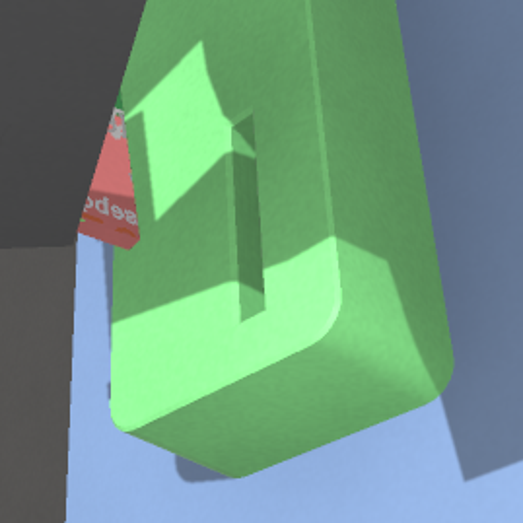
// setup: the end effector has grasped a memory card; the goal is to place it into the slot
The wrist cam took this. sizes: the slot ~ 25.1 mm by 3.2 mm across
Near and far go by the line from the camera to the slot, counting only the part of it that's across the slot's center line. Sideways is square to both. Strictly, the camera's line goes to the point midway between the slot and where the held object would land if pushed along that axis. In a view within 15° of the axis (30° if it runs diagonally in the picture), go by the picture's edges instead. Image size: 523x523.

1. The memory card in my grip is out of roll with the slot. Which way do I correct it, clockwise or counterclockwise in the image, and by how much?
Clockwise, by 5°.
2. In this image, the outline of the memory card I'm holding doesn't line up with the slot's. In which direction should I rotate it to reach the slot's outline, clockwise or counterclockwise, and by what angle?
Clockwise, 5°.
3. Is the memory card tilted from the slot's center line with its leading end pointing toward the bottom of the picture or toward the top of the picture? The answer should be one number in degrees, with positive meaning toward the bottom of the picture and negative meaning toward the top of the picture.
-8
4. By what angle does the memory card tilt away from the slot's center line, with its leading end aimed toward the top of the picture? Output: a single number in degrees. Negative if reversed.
8
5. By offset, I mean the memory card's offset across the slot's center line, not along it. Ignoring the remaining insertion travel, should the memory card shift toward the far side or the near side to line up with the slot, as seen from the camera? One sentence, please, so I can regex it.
It should shift toward the near side.
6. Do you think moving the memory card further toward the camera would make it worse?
No
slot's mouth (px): (243, 210)
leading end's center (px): (125, 161)
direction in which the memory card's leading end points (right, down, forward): [0.86, 0.27, 0.43]
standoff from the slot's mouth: 5.3 mm
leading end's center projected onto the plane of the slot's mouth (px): (159, 181)
